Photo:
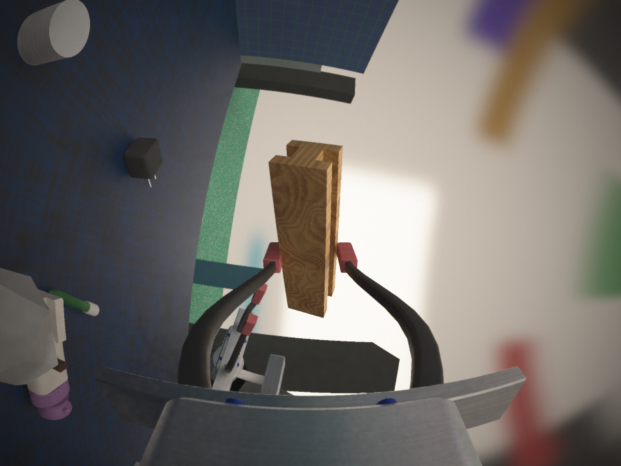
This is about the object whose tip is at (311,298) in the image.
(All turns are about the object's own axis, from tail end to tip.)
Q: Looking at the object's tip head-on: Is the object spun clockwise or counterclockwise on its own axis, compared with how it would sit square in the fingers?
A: Counterclockwise
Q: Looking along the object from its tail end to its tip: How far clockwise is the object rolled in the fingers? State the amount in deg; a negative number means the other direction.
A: 20
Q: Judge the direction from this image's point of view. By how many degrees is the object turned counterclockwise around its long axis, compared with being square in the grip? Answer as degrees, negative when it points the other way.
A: -20
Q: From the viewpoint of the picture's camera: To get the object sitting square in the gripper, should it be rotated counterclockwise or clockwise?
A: Counterclockwise
